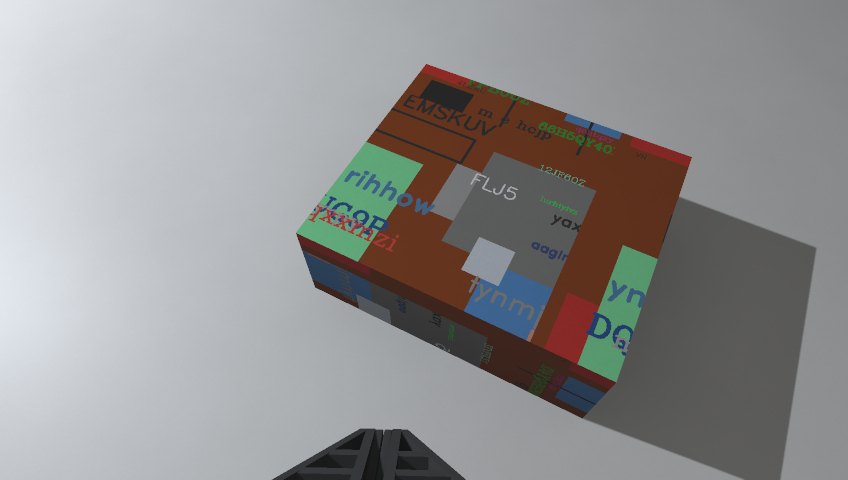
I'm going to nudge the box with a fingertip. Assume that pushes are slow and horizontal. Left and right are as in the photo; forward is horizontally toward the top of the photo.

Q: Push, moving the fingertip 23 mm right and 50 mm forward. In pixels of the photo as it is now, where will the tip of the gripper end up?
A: (469, 272)

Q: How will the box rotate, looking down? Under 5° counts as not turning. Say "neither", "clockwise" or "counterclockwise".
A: neither
